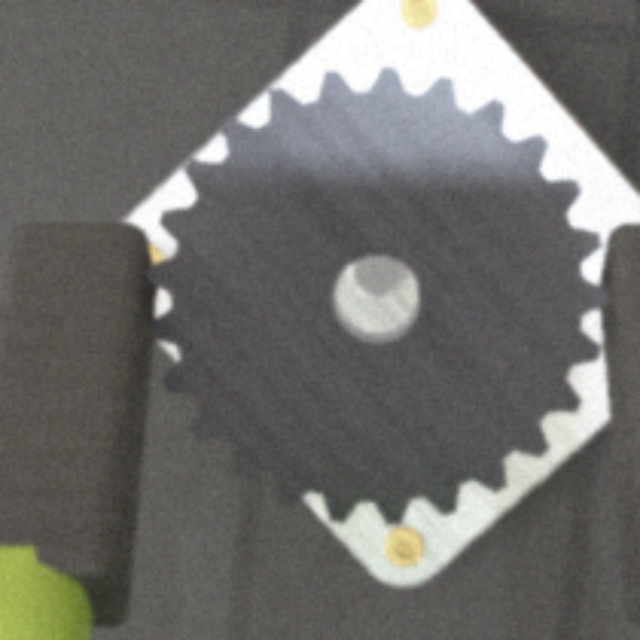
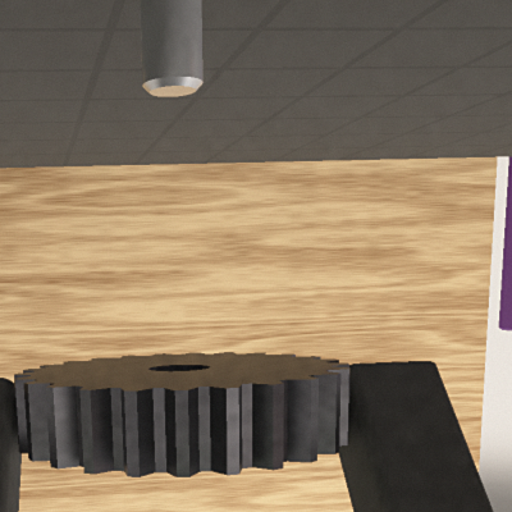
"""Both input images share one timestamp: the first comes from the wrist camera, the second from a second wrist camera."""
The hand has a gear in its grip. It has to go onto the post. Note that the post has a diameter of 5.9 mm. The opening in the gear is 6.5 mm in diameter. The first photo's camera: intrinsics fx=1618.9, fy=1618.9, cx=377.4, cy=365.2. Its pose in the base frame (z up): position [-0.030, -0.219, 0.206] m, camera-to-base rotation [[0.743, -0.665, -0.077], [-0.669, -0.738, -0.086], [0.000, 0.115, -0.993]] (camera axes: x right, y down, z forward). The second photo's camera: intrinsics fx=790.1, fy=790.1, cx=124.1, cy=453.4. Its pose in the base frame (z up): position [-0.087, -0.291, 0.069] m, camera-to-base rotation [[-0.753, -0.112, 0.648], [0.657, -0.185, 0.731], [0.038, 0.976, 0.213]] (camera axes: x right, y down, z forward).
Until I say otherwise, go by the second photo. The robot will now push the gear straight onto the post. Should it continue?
Yes. It's lined up and straight, so slide it straight on.
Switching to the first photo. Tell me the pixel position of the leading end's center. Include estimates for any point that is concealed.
[377, 292]
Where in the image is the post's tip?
[377, 272]
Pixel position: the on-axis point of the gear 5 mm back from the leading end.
[377, 296]
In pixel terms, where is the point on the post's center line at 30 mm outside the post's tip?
[377, 294]
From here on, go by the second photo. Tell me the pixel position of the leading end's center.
[179, 367]
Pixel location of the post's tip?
[172, 91]
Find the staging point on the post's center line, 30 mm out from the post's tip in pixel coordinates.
[179, 396]
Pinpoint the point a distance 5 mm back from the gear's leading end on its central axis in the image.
[180, 415]
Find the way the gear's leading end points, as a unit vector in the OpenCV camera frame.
[-0.04, -0.98, -0.21]
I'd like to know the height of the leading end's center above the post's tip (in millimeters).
27.0 mm
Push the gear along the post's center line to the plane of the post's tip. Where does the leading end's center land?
[172, 91]
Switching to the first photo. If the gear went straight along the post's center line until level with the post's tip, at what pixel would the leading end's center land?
[377, 272]
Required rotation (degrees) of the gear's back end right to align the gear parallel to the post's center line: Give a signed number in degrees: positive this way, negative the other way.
0
